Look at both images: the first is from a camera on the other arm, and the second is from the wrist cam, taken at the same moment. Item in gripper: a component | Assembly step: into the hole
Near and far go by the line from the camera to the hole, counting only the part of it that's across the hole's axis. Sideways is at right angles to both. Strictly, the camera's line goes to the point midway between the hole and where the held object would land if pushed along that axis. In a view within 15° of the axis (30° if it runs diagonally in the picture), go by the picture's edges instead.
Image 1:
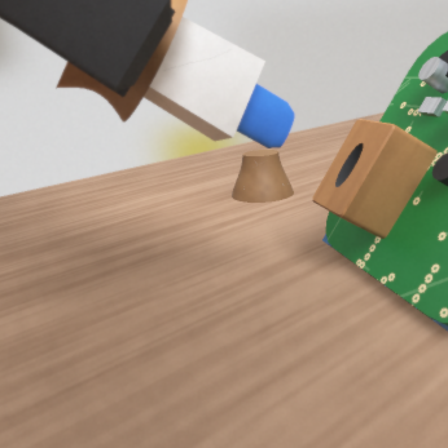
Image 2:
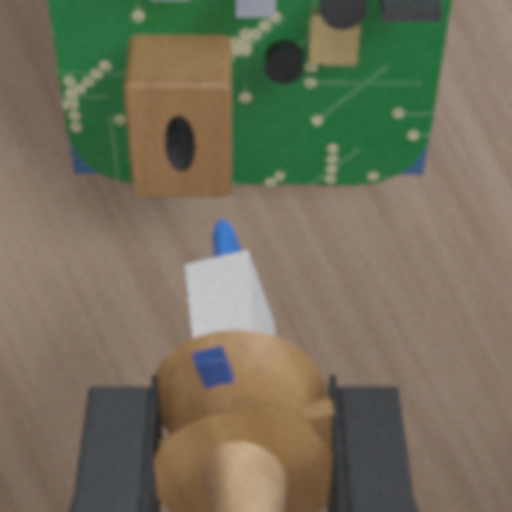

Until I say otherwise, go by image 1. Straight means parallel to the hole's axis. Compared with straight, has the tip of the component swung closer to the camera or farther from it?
farther

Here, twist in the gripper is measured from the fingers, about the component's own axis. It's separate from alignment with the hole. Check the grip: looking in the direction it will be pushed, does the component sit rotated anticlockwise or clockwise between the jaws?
It sits rotated anticlockwise between the jaws.

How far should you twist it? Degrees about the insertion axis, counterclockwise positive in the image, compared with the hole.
-15

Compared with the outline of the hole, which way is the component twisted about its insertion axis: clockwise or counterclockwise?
It's twisted counterclockwise.

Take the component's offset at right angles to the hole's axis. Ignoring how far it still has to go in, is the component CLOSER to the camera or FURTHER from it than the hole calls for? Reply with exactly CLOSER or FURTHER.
CLOSER
